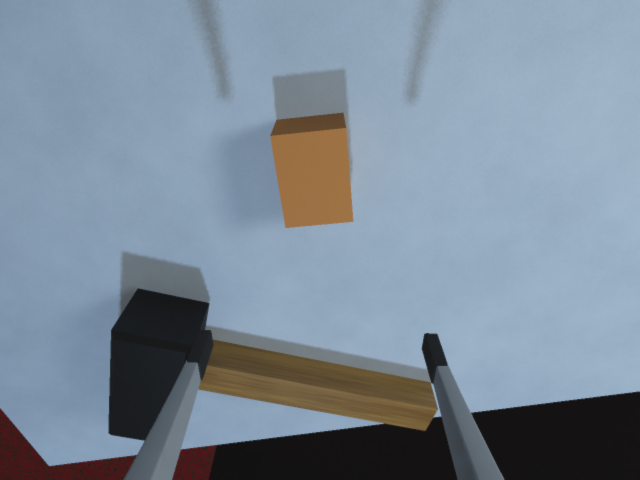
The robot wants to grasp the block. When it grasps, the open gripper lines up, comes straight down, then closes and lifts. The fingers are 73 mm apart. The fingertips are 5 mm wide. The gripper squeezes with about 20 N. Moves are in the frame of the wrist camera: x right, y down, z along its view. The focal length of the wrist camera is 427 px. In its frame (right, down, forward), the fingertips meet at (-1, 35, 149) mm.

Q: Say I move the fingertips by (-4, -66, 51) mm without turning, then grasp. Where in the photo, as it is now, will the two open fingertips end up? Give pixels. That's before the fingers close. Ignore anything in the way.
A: (231, 171) and (388, 174)

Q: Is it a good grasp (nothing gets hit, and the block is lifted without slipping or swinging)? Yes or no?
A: Yes

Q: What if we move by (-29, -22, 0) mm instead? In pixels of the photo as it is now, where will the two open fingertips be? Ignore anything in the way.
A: (129, 275) and (339, 278)

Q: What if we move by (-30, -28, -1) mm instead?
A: (125, 256) and (337, 259)
